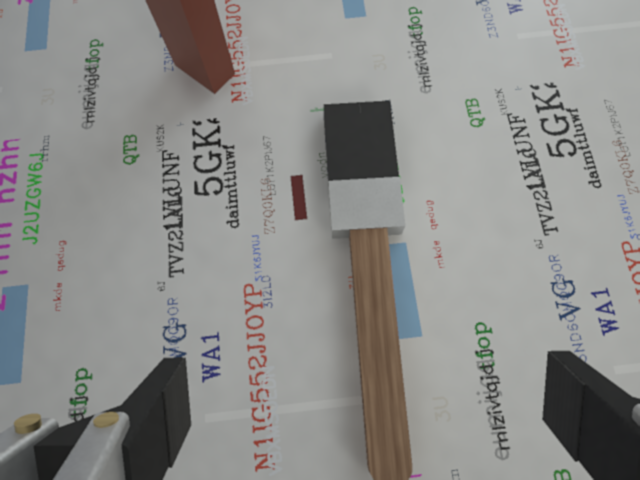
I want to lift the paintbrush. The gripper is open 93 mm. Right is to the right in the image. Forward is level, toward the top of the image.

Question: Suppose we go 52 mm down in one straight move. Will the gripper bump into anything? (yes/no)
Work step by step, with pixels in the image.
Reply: Path of the gripper's tip: (366, 388) to (355, 392)
Height above the table: 101 mm to 50 mm
Nothing is in the way.
Answer: no
